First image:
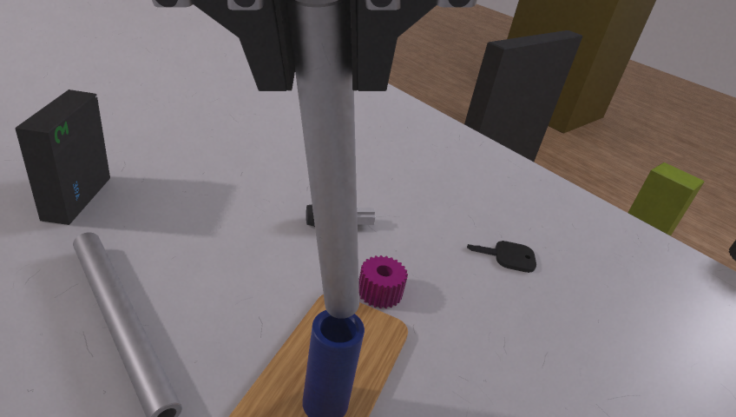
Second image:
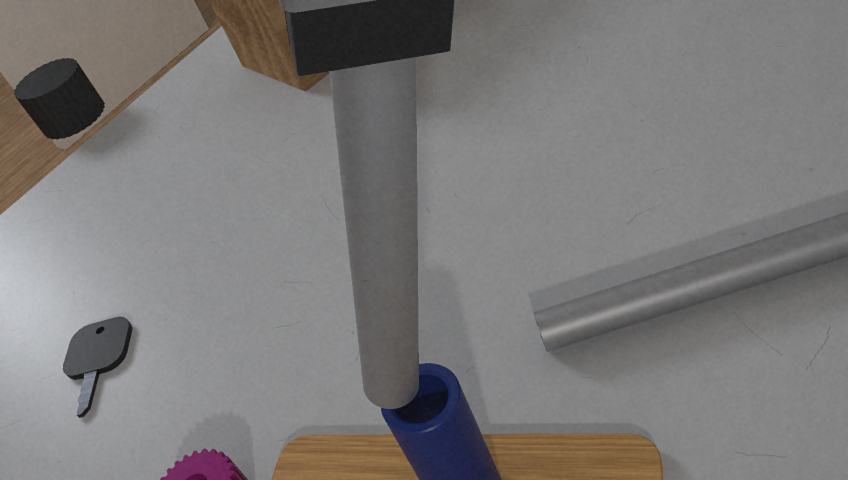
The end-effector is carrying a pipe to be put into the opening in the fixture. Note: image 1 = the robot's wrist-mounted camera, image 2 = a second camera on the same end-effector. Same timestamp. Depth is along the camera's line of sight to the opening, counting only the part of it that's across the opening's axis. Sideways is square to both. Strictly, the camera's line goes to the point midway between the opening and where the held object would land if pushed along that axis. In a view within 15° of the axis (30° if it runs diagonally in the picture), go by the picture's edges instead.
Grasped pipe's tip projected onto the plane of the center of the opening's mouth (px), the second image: (401, 402)
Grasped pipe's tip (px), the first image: (342, 303)
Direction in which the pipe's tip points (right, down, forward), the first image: [0.00, 0.65, 0.76]
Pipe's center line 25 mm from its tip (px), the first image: (339, 268)
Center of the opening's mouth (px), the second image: (419, 396)
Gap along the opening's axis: 0.9 cm
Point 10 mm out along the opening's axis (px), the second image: (408, 374)
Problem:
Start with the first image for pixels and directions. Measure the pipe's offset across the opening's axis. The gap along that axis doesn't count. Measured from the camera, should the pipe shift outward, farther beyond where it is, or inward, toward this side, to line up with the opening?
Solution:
Inward
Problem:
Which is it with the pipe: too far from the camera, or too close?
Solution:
Too far from the camera, 5 mm.
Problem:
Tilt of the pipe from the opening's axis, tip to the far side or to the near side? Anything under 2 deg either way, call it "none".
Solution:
Far side
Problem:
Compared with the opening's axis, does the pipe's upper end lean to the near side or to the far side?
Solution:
Near side
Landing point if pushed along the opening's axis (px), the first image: (339, 317)
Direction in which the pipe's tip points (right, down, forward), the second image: [0.00, 0.65, 0.76]
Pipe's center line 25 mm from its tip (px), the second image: (387, 327)
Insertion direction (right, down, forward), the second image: [0.28, 0.69, 0.67]
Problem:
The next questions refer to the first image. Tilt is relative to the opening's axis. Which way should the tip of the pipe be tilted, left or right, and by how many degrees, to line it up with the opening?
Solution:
Left, 7 degrees
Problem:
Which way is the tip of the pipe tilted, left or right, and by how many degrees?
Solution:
Right, 7 degrees
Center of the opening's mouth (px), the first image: (338, 326)
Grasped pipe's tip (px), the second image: (391, 384)
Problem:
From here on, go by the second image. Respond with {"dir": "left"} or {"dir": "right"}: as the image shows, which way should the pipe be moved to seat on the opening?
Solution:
{"dir": "right"}
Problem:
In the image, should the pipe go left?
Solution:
No
